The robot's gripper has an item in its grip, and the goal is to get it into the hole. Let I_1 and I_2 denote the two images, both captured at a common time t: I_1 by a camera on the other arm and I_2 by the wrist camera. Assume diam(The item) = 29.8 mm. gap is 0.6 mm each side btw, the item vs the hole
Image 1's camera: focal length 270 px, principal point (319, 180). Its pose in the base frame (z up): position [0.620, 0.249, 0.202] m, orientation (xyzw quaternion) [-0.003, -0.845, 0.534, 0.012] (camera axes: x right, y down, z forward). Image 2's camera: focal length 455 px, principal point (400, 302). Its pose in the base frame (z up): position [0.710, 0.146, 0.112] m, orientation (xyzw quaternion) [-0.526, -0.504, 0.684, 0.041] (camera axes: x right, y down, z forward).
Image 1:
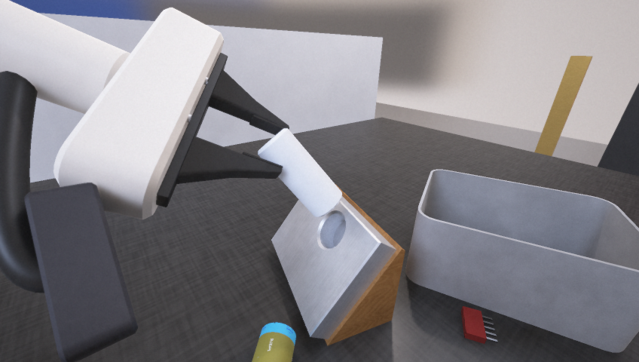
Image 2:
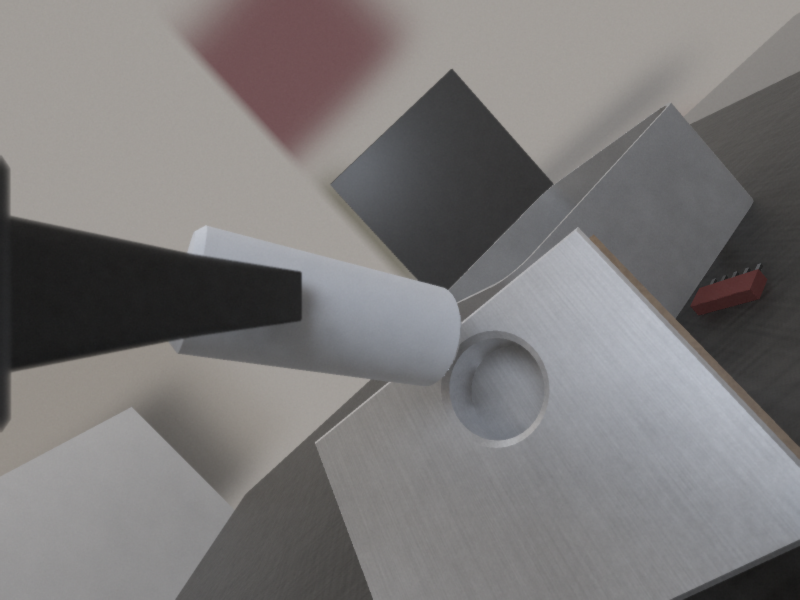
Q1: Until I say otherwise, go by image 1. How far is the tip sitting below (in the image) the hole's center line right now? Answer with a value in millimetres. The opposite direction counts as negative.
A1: -17.6

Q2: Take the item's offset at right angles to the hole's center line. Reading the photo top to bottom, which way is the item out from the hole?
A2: Toward the top

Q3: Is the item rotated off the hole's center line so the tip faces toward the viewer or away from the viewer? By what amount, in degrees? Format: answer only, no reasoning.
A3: Toward, 15°

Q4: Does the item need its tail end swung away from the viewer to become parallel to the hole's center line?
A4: No

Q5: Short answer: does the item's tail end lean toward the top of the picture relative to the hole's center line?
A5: Yes

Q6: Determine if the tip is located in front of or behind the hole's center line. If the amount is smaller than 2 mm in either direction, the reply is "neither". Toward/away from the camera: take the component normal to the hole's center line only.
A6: In front

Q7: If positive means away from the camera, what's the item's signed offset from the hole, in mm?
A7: -3.5 mm
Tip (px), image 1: (329, 205)
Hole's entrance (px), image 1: (330, 229)
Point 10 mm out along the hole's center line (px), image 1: (322, 226)
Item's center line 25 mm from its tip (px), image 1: (309, 183)
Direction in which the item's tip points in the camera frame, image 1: [0.63, 0.73, 0.25]
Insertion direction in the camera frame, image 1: [0.73, 0.41, 0.54]
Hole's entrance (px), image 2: (491, 387)
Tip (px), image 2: (434, 336)
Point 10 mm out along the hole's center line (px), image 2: (477, 384)
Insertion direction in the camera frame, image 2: [0.56, 0.22, 0.80]
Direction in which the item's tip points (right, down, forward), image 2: [0.86, 0.20, 0.47]
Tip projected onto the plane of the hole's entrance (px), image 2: (458, 344)
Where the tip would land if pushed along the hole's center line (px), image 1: (341, 211)

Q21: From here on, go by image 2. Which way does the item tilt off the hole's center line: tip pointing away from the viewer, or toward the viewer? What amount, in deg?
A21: Toward, 25°

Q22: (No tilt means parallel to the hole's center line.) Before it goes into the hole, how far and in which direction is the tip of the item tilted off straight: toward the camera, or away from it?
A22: 25° toward the camera
